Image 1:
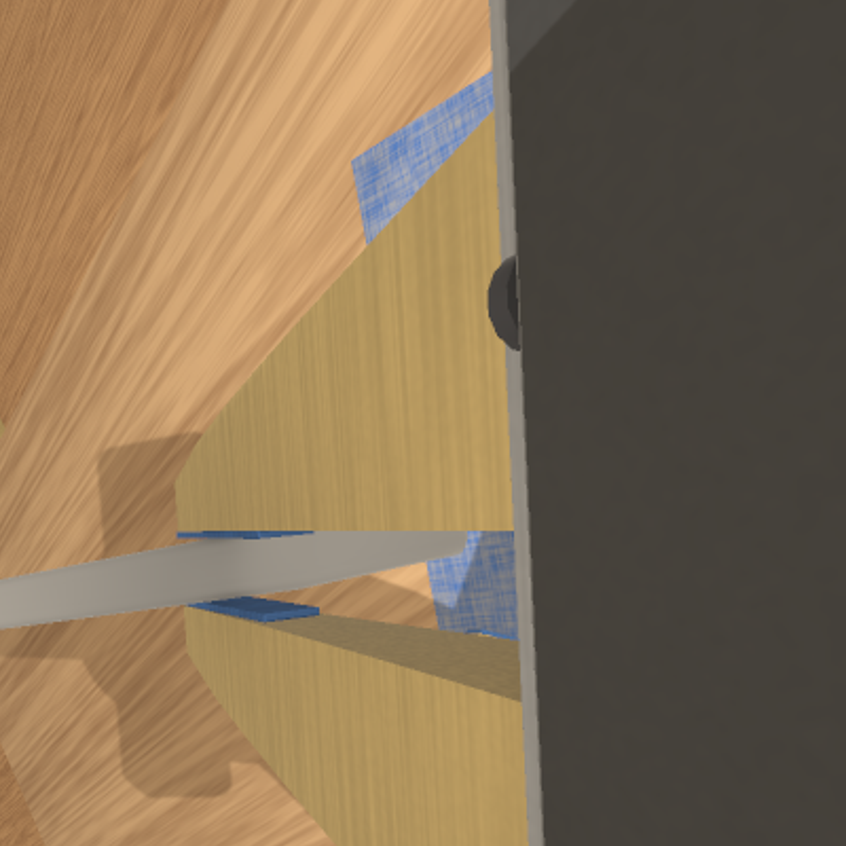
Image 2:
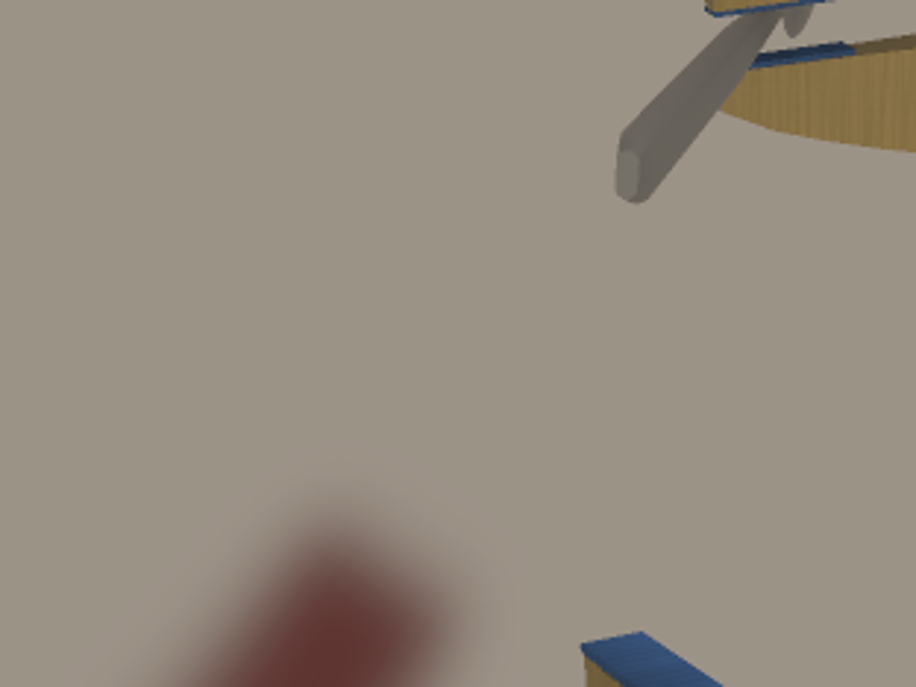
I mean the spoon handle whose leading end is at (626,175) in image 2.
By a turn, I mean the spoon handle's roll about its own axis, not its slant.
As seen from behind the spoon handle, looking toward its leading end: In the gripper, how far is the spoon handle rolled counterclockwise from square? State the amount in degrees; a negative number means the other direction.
8.0
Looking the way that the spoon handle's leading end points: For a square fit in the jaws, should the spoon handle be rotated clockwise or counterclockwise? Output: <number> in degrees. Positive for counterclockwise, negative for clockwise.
-8.0
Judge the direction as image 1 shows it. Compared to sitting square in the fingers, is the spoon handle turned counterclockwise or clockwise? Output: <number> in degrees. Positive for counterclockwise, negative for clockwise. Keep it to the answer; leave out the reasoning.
8.0
